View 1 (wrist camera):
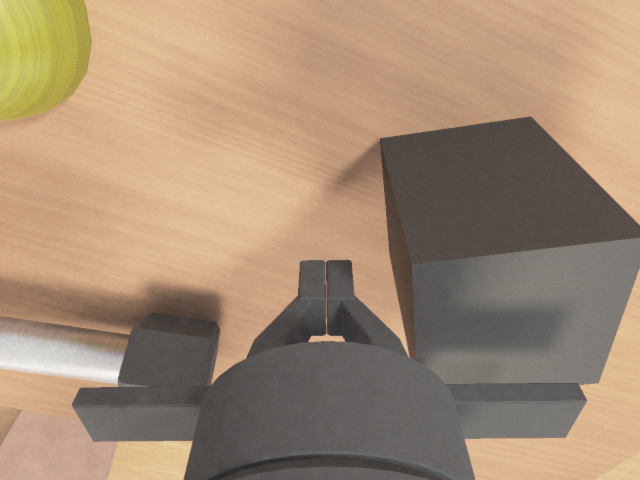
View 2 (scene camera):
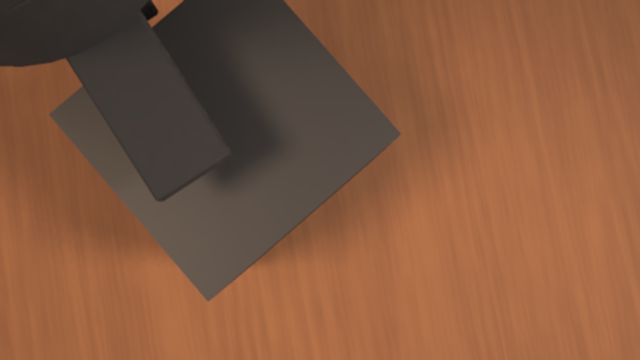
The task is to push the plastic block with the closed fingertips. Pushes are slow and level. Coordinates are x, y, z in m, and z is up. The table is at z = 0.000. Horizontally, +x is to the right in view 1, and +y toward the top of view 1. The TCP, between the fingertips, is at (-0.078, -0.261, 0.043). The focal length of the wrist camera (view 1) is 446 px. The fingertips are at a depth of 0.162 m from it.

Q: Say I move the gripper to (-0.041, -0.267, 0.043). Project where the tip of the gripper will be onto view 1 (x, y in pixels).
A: (428, 290)

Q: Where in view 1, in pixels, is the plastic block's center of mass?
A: (478, 248)

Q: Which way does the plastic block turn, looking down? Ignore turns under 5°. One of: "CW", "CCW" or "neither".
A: CCW

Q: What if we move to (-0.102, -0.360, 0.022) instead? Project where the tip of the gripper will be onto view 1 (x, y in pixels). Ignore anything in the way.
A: (279, 391)

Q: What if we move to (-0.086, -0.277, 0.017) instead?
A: (307, 265)

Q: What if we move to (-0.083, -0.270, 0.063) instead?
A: (314, 338)

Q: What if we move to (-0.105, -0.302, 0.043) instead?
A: (260, 352)

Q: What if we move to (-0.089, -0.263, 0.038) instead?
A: (296, 273)

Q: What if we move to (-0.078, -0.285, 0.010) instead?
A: (324, 268)

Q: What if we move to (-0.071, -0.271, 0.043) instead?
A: (345, 299)

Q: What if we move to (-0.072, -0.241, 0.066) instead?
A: (348, 278)
